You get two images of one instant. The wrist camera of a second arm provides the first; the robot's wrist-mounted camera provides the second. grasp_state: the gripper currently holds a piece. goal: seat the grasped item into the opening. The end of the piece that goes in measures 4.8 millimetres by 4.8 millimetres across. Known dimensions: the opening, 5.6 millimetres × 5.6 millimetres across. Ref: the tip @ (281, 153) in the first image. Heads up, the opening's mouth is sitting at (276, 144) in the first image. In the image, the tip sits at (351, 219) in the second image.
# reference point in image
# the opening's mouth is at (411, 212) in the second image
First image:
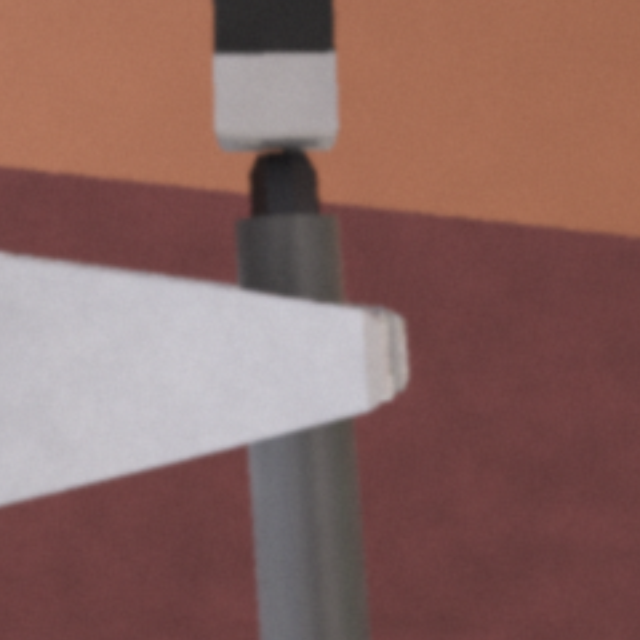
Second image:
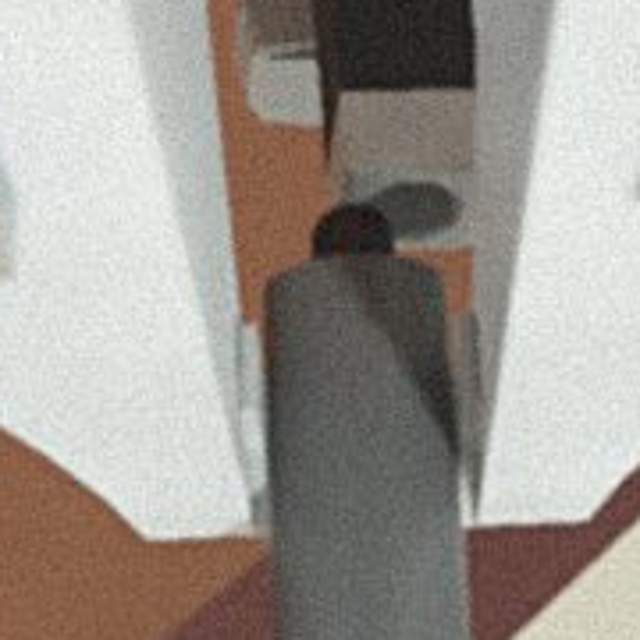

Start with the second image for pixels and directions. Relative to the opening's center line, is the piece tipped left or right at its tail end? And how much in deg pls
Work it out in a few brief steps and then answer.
Tip at (351, 219)
20 mm back along its center line: (365, 521)
If it were straight, that would be at (377, 514)
The difference has a component of 13.3 px left
At about 18.03 px/mm, that's 13.3 / 18.03 = 0.7 mm
Its tail end leans asin(0.7 / 20) = 2° that way, so its tip points right
Answer: left, 2°

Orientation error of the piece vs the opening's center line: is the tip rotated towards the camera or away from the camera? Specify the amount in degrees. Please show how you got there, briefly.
Tip at (351, 219)
20 mm back along its center line: (365, 521)
If it were straight, that would be at (377, 514)
The difference has a component of 6.1 px away from the camera
At about 8.21 px/mm, that's 6.1 / 8.21 = 0.7 mm
Its tail end leans asin(0.7 / 20) = 2° that way, so its tip points towards the camera
Answer: towards, 2°
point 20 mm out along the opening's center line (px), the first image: (284, 435)
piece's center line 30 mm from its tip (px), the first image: (312, 585)
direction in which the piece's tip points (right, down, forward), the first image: [-0.05, -0.97, 0.23]
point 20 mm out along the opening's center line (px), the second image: (441, 507)
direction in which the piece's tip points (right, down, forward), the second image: [-0.01, -0.91, 0.42]
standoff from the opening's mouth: 0.2 mm
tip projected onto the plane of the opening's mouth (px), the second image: (351, 216)
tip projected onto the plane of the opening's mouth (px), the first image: (281, 150)

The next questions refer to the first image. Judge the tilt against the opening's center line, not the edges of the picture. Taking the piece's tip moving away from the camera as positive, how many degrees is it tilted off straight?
-2°

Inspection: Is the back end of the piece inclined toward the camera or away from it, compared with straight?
The back end is inclined 2° away from the camera.
